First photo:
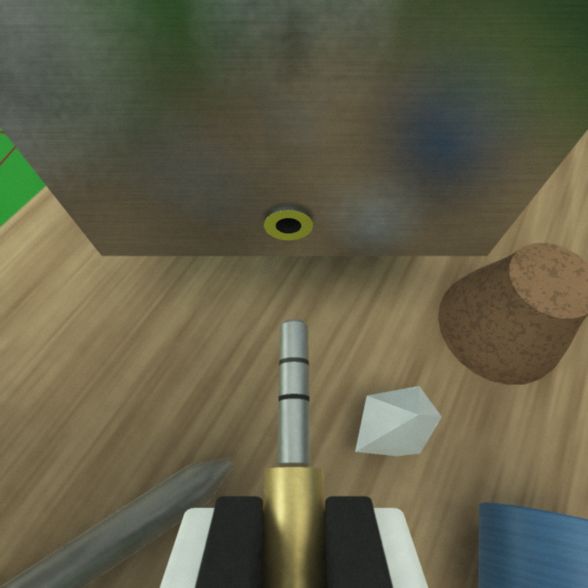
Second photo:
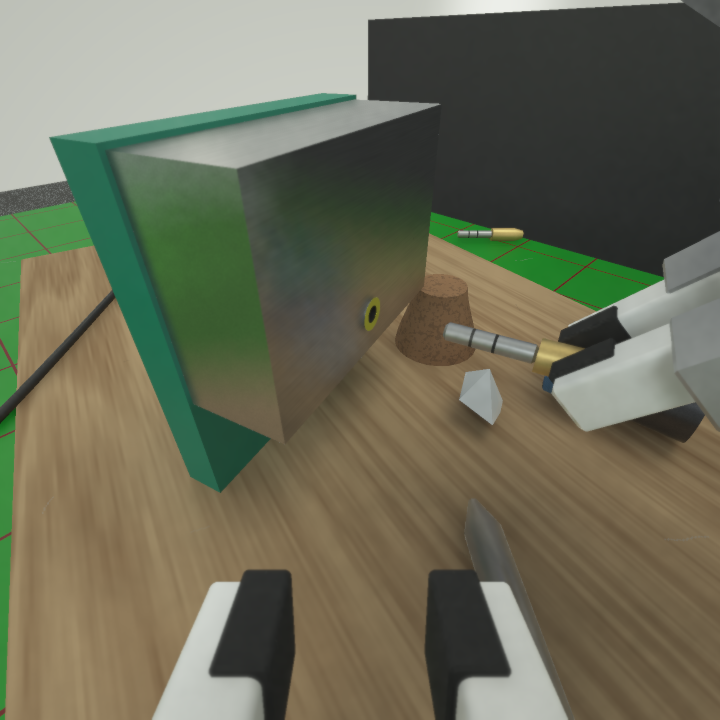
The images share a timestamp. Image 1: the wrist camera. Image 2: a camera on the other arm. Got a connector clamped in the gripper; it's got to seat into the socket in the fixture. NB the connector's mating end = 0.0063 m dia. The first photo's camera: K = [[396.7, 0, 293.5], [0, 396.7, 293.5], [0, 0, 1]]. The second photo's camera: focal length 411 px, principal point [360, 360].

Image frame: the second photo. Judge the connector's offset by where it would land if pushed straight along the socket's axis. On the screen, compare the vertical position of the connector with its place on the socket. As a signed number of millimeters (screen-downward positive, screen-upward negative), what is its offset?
-1.1 mm
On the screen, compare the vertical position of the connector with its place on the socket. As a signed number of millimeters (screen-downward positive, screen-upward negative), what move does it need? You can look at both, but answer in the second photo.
+1.1 mm
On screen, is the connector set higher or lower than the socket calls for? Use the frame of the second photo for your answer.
higher
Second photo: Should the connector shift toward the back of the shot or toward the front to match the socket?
Toward the front
